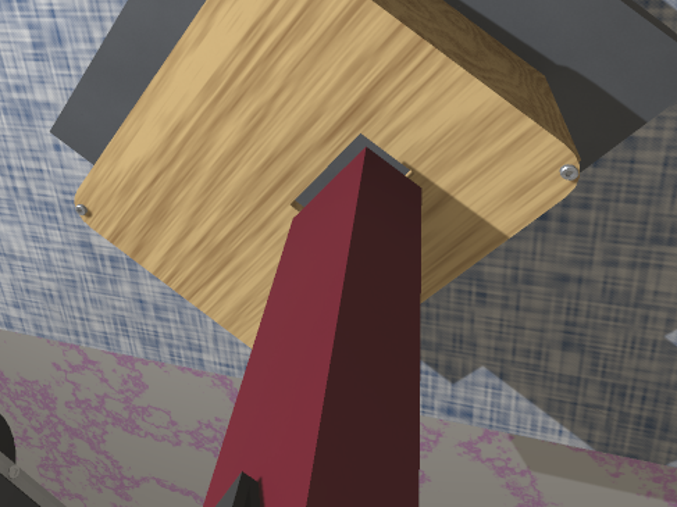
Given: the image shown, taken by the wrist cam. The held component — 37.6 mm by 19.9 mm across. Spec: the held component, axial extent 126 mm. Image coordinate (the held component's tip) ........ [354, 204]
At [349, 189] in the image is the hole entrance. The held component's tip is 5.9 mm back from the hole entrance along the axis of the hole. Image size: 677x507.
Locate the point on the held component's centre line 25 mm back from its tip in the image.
[343, 266]
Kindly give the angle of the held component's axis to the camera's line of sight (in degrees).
39.9
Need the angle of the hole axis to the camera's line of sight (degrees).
38.8
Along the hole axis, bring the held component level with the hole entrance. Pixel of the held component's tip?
[356, 191]
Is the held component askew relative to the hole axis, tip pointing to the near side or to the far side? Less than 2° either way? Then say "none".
none
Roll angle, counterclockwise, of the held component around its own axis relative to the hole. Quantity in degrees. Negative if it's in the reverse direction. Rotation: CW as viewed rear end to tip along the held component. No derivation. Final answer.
0.0
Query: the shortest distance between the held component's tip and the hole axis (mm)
2.2
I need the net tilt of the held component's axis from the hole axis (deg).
0.2
